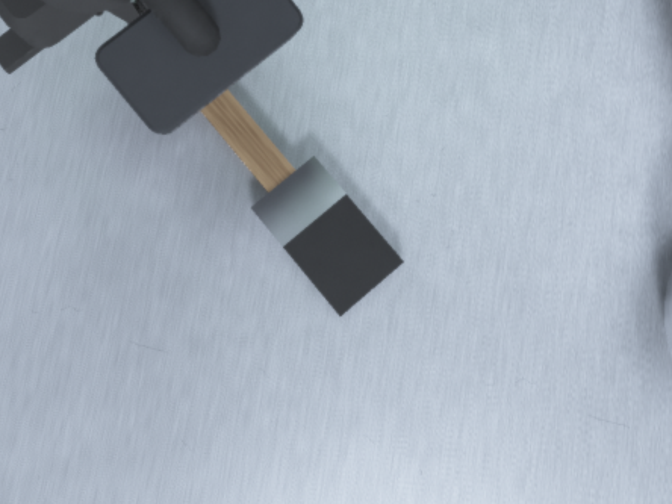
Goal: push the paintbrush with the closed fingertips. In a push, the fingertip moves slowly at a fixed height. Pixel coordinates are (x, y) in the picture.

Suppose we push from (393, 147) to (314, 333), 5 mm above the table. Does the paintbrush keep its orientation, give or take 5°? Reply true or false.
false

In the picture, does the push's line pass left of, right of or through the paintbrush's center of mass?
Right of it

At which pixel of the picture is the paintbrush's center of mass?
(287, 187)

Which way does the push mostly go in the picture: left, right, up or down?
down
